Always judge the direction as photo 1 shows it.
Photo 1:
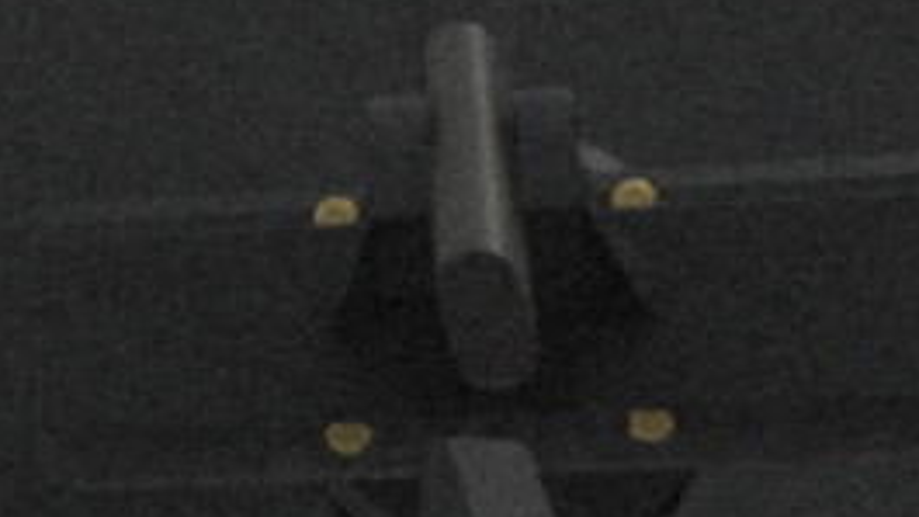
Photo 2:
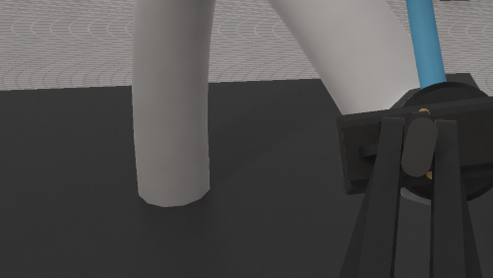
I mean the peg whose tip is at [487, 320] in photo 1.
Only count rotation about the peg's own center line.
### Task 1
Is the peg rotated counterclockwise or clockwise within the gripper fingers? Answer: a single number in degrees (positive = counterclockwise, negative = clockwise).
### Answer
9.8
